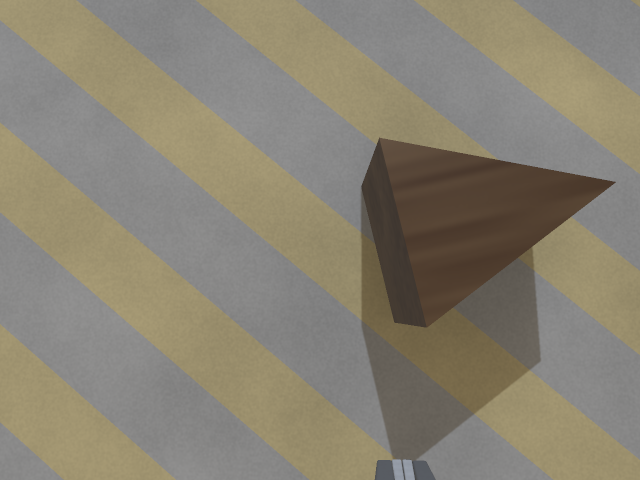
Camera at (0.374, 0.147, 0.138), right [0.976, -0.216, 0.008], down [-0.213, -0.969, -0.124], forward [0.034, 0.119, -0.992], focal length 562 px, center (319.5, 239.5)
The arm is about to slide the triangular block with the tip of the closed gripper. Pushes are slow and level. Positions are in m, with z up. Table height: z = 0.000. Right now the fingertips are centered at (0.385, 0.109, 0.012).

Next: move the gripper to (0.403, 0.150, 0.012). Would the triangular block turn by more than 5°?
Yes.

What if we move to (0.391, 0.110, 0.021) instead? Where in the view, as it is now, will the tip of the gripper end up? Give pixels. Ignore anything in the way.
(436, 472)
